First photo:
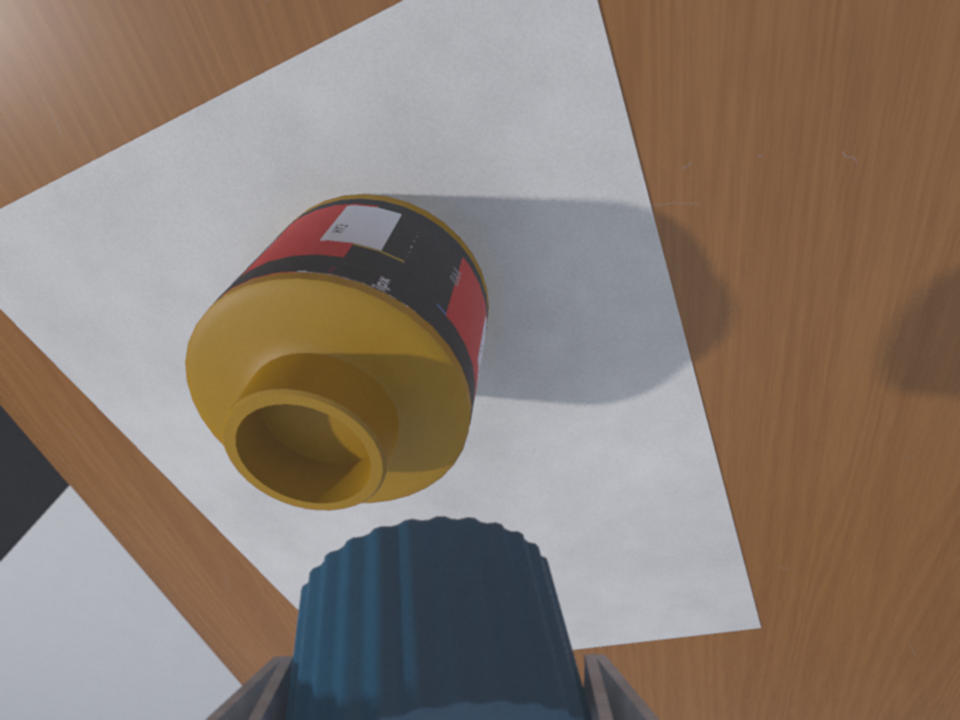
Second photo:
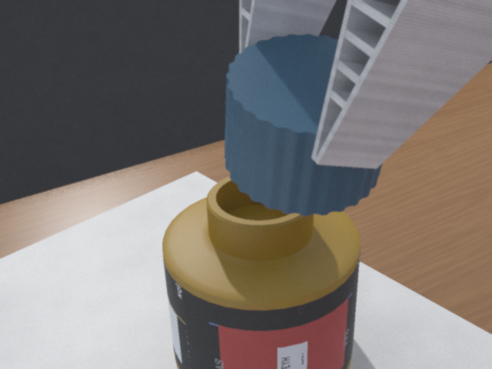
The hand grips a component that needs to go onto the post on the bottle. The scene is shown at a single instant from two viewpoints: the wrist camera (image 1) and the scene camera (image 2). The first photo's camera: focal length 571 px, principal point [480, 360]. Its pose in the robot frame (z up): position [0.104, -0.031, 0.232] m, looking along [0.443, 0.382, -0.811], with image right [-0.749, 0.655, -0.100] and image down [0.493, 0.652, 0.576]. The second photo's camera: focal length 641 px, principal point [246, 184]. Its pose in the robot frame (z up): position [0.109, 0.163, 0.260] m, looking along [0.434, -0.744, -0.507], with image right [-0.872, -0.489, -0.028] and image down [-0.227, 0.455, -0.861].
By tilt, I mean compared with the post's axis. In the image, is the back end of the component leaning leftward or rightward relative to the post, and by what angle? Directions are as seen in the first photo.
Rightward, 14°
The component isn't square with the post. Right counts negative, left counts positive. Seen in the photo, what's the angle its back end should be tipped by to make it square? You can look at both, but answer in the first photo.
14°
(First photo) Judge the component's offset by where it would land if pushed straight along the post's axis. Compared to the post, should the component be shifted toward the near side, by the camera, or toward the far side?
Toward the far side, 11 mm.
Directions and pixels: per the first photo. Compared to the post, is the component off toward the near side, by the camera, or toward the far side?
Toward the near side, 11 mm.
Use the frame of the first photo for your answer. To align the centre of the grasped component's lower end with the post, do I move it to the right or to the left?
Left
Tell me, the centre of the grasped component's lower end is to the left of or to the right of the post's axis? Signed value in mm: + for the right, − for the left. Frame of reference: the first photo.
30
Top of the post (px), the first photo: [303, 457]
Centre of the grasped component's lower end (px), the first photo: [429, 597]
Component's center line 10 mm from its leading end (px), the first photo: [434, 658]
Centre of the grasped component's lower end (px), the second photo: [301, 159]
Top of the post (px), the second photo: [259, 195]
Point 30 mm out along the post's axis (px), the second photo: [258, 112]
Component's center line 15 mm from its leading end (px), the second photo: [308, 114]
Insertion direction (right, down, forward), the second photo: [0.03, 0.86, 0.51]
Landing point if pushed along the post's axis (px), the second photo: [300, 249]
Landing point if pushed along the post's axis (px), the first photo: [453, 467]
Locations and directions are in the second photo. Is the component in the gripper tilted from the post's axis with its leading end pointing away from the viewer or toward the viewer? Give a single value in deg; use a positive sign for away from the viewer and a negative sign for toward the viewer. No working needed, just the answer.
13
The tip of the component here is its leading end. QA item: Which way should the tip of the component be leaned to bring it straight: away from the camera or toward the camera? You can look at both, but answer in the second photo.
The tip should be leaned 13° toward the camera.
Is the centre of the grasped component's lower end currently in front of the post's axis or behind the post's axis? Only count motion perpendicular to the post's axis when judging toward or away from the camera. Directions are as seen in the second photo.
In front
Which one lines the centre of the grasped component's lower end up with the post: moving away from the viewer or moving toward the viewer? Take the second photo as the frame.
Away
